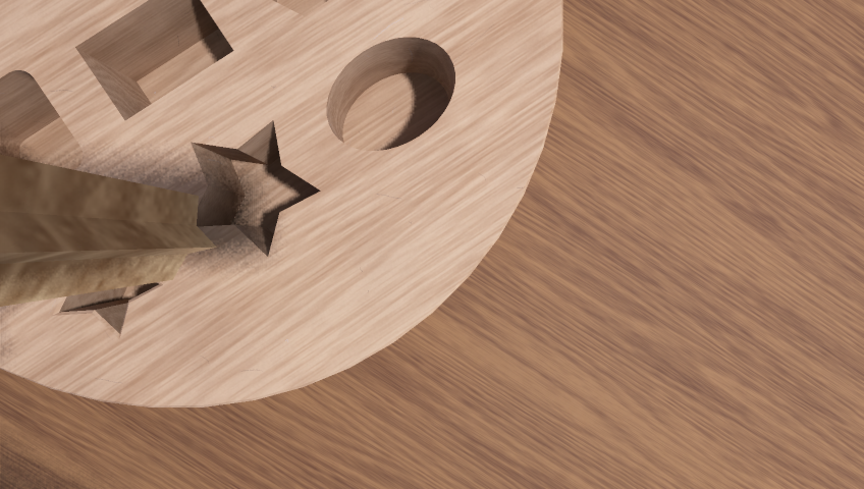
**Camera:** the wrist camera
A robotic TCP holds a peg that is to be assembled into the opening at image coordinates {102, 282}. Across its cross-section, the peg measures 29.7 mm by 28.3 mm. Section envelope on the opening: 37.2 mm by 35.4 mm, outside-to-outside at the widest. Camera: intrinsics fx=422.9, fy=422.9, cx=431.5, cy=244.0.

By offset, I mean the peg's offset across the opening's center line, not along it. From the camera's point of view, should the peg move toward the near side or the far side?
Toward the far side.
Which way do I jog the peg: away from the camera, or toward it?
away
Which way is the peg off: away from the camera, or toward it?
toward
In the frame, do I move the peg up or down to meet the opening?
down
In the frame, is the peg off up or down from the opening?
up
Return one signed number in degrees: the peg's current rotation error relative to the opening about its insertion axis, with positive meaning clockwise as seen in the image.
15
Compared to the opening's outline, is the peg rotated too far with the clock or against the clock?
with
